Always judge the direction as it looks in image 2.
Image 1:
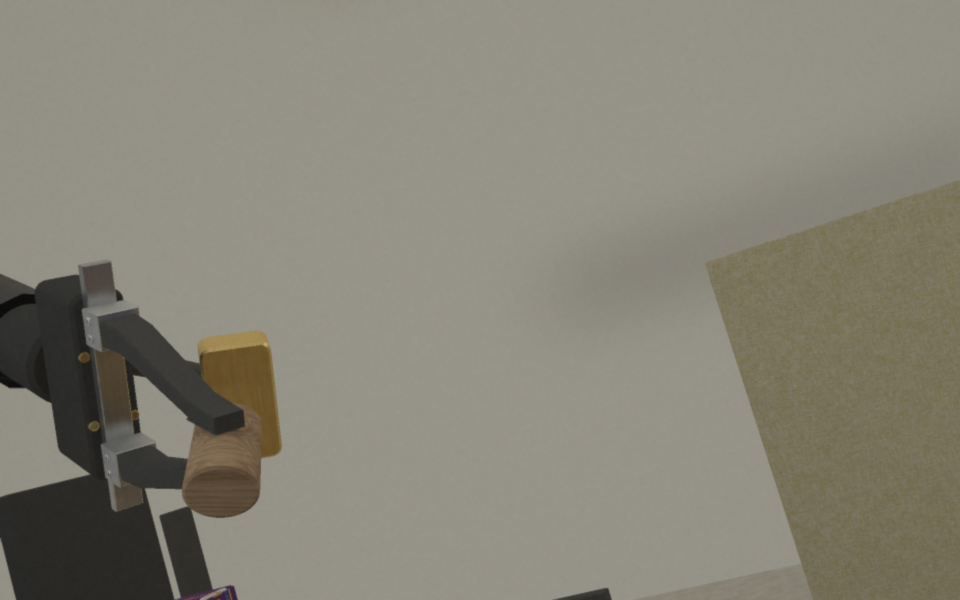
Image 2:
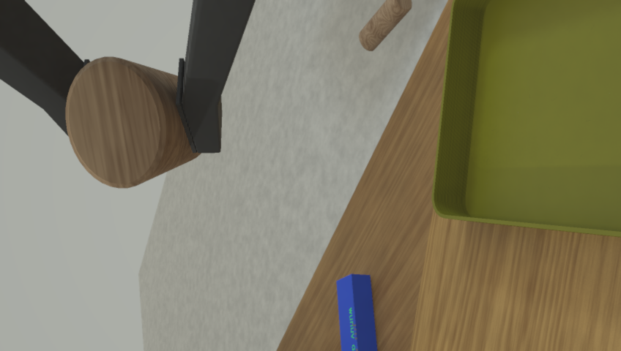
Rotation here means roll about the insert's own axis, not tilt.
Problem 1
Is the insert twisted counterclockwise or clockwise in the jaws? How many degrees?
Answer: 7.4° counterclockwise
